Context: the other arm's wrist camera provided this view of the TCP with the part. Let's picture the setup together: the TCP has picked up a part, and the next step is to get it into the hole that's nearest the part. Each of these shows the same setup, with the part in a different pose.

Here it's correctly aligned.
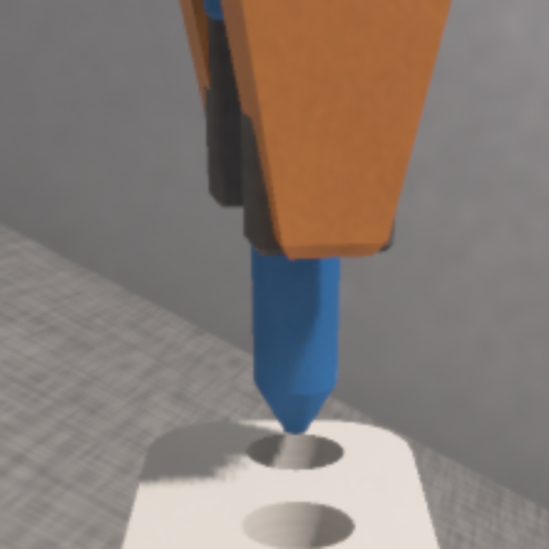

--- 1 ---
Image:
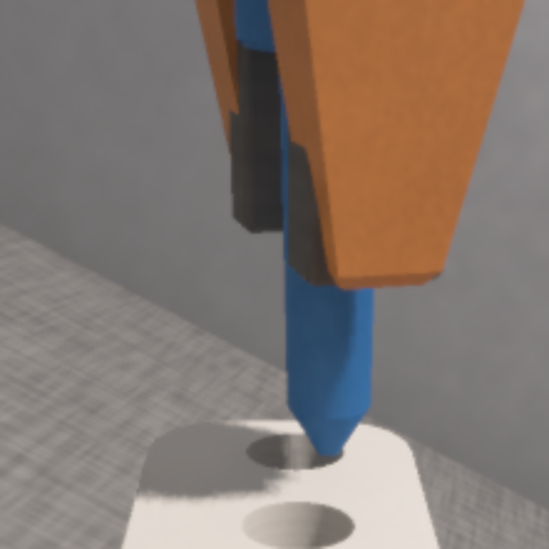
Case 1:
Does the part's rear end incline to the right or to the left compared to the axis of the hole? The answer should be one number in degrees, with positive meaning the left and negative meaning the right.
+1
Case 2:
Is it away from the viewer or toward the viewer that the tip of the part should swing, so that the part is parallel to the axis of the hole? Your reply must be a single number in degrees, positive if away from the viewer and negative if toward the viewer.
-2
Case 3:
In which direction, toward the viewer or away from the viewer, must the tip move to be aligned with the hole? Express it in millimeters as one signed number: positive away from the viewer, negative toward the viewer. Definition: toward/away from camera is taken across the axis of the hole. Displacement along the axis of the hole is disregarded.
+1.7
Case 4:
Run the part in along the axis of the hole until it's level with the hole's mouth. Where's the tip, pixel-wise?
(328, 458)

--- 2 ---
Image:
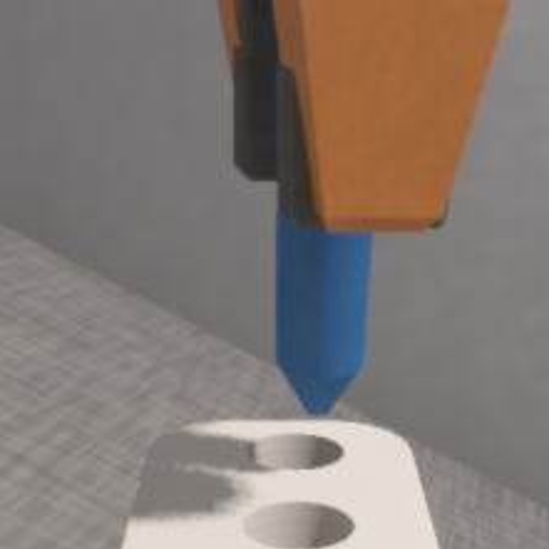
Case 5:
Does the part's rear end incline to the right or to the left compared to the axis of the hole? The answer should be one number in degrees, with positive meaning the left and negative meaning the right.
-1
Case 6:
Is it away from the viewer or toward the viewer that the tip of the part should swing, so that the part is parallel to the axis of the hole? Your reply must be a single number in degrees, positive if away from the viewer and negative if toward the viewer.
-7
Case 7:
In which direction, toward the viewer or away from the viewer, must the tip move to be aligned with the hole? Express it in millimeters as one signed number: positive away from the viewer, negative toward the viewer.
+4.4
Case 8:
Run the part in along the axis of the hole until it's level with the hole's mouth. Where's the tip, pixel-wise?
(316, 469)

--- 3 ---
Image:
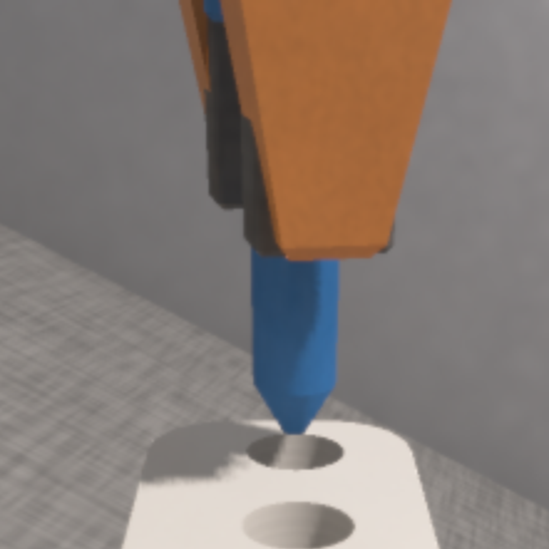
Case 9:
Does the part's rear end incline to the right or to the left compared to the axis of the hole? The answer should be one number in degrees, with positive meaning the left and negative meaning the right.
0
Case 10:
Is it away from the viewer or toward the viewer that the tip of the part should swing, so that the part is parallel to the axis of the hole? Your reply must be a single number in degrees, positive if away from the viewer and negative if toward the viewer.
0
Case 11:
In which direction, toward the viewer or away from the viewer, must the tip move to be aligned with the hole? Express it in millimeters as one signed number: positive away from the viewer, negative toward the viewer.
-0.2
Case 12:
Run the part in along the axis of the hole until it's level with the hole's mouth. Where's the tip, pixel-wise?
(294, 450)
